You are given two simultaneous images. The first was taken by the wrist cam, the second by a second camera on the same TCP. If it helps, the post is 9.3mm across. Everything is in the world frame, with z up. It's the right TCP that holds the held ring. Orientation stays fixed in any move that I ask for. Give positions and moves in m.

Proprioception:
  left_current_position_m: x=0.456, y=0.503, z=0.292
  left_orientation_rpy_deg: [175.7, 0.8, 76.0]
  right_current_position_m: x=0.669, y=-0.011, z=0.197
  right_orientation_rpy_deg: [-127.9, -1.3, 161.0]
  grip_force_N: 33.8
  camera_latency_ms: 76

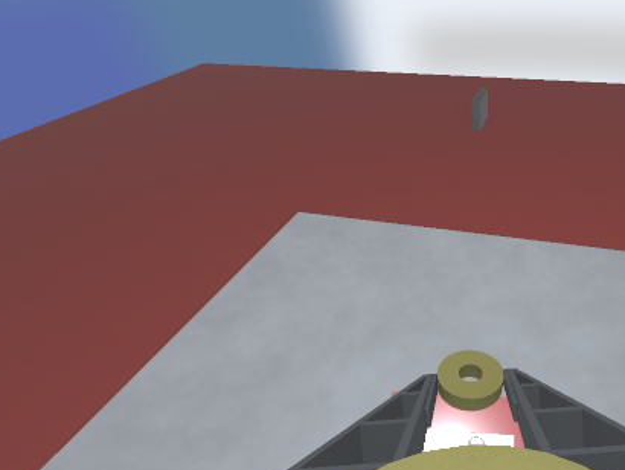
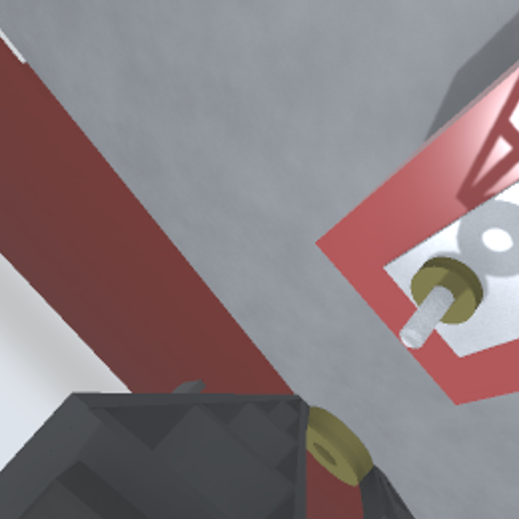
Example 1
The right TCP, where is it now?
x=0.669, y=-0.011, z=0.197
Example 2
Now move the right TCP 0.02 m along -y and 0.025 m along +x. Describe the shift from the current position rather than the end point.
x=0.025, y=-0.020, z=0.000
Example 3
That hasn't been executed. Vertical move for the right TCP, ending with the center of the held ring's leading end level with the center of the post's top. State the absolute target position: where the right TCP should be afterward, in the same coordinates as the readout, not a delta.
x=0.669, y=-0.011, z=0.154
